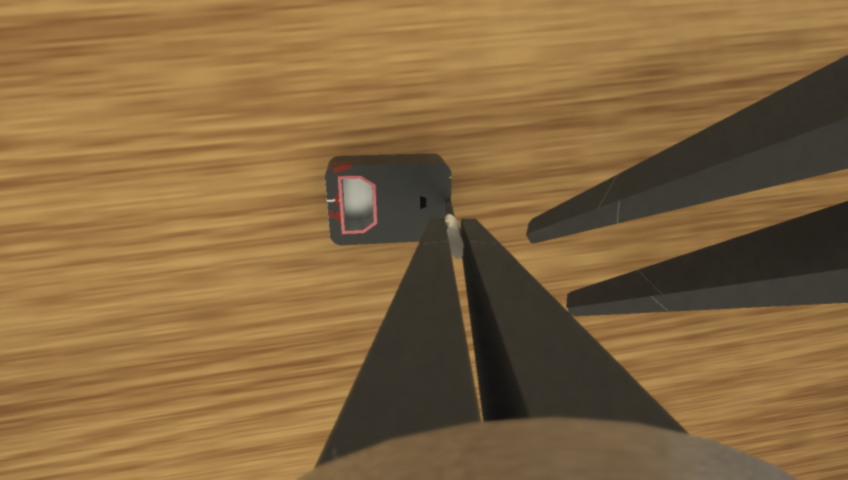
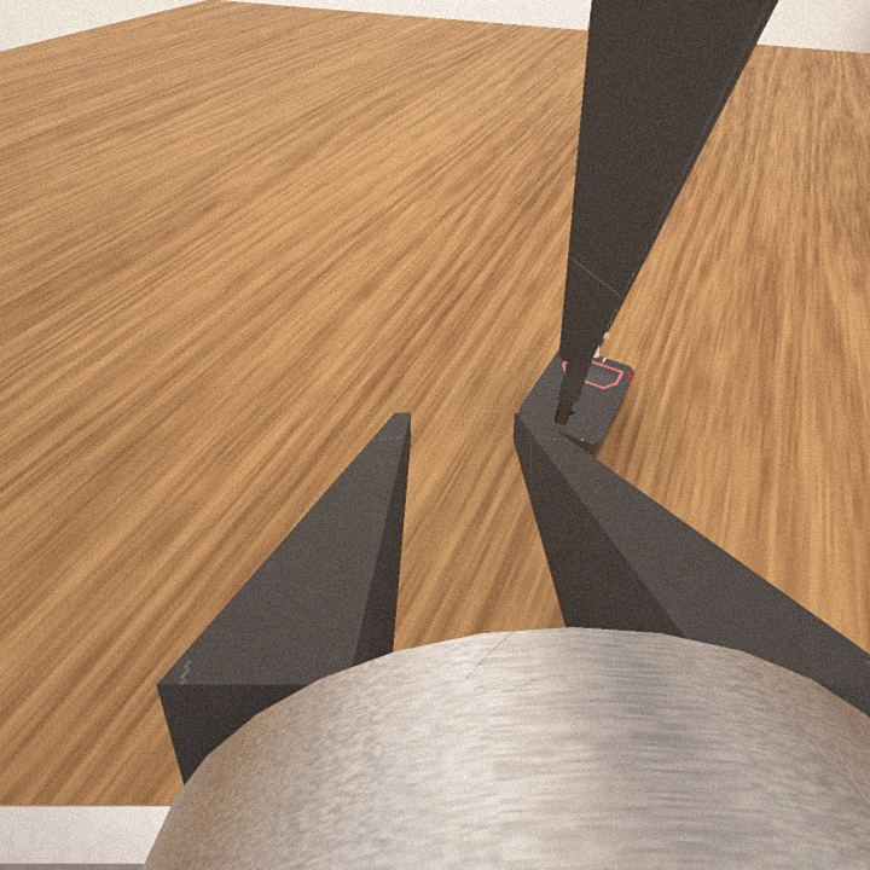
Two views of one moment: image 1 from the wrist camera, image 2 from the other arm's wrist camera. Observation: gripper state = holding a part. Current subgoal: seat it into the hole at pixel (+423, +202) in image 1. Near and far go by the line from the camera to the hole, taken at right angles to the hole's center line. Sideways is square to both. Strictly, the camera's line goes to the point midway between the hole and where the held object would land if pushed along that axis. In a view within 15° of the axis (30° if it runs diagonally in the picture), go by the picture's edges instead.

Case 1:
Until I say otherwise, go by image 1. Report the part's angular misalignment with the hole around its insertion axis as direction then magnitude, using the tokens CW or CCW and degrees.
CCW 17.0
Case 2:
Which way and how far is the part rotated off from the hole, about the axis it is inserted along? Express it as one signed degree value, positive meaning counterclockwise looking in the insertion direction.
+17.0°
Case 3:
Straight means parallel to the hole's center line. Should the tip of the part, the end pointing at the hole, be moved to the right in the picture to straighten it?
No
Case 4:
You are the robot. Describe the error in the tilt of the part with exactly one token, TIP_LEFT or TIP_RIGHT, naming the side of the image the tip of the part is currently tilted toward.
TIP_RIGHT
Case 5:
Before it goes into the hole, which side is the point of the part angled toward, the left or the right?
It's angled toward the right.
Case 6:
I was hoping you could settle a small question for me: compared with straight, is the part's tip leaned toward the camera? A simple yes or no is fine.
No
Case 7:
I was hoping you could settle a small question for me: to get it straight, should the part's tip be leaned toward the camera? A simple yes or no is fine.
Yes
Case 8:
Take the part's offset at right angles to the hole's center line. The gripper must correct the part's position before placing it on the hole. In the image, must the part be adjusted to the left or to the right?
To the left
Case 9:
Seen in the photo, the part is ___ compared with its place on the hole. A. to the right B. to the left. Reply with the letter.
A
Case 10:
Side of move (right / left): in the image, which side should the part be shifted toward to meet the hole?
Left
